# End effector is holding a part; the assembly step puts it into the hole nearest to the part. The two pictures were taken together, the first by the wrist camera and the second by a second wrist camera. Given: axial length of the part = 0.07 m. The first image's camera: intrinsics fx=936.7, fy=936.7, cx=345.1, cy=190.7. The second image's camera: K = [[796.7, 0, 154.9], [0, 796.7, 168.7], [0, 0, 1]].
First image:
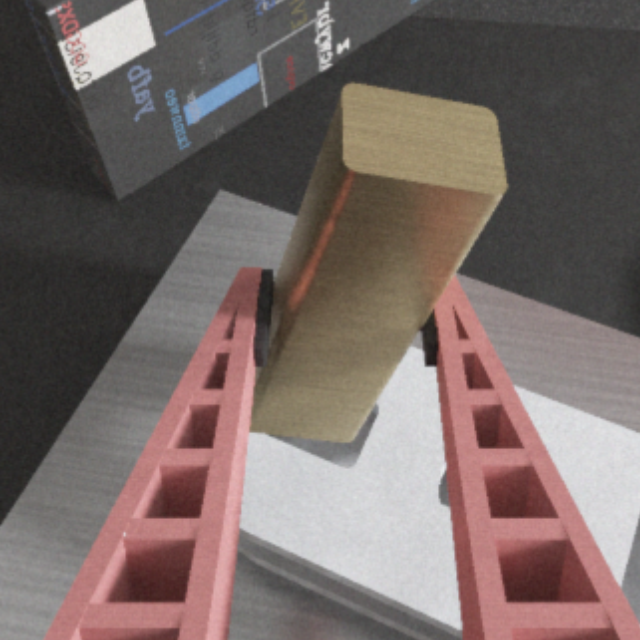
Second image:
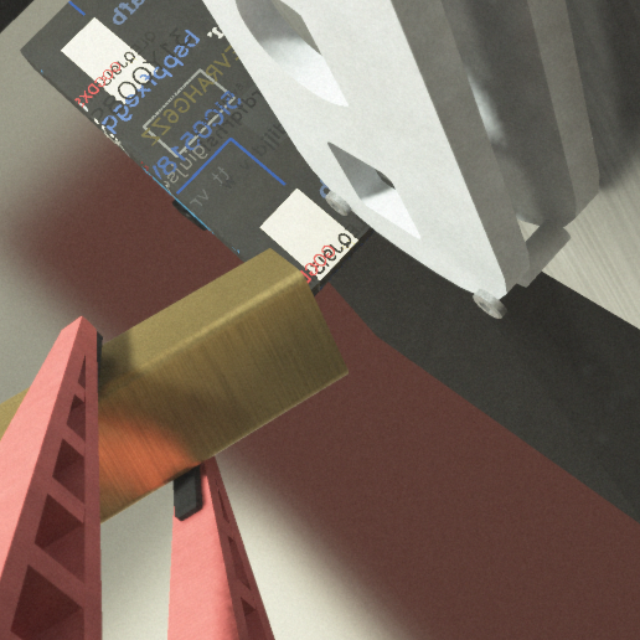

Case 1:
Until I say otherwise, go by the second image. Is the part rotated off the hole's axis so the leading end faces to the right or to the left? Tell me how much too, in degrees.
Right, 16°

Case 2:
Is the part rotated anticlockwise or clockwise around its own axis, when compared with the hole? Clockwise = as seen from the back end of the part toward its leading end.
Anticlockwise

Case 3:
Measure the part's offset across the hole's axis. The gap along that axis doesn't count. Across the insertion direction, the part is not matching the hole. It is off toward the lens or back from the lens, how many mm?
Toward the lens, 4 mm.

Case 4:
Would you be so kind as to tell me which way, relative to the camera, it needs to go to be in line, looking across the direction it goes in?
Away from the camera

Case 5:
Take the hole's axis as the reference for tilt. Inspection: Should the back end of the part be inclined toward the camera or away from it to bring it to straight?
The back end should be inclined 6° away from the camera.

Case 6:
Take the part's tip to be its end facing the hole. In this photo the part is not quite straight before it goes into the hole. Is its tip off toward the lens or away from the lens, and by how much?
Away from the lens, 6°
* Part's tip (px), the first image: (299, 398)
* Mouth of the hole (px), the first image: (320, 417)
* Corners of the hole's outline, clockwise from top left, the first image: (290, 367), (382, 404), (352, 471), (257, 431)
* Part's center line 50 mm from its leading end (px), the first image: (377, 233)
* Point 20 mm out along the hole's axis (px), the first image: (314, 373)
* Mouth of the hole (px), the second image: (374, 190)
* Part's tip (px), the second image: (307, 309)
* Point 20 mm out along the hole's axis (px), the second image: (295, 273)
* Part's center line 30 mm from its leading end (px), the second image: (149, 403)
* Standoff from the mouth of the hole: 23 mm
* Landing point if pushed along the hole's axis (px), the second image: (403, 207)
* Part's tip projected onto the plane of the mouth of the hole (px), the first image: (307, 448)

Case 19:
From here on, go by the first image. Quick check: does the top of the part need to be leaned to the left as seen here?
Yes.
